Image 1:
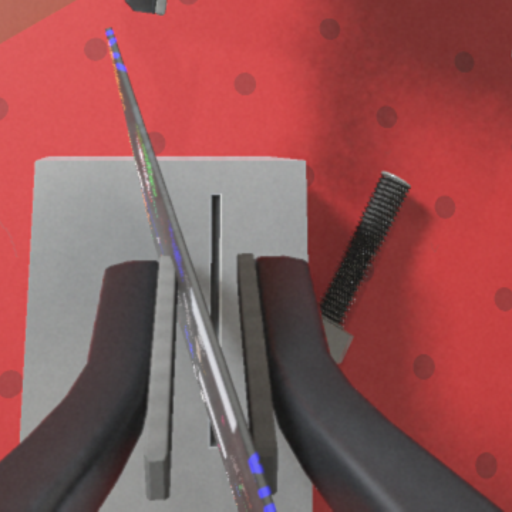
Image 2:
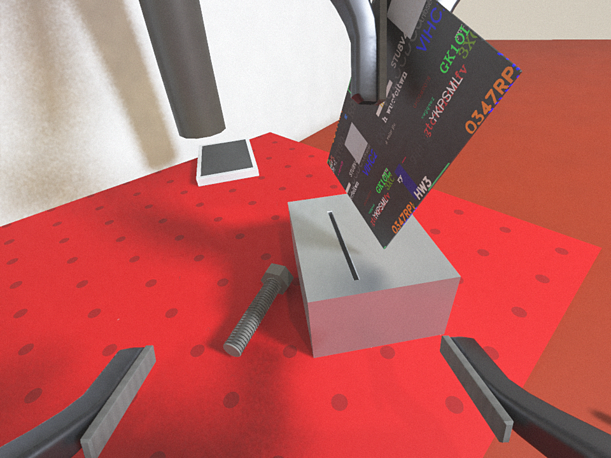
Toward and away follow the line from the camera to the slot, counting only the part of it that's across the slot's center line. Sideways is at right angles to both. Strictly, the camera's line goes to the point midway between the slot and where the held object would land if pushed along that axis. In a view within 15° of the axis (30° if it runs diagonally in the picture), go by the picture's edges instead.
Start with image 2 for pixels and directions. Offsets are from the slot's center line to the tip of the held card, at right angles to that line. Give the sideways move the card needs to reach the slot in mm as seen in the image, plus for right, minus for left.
-6.2 mm
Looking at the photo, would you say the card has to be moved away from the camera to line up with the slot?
No
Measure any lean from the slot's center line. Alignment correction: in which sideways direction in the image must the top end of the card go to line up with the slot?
Left
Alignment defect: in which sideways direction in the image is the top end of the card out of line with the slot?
Right
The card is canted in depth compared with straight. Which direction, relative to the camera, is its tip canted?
Away from the camera
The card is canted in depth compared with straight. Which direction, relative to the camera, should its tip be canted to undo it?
Toward the camera
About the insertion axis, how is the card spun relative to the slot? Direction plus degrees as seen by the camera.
CCW 19°
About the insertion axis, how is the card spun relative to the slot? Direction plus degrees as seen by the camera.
CCW 19°
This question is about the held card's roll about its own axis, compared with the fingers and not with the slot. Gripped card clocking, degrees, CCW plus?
+19°
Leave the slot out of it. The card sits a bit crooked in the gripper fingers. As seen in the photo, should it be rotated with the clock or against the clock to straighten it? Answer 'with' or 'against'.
with
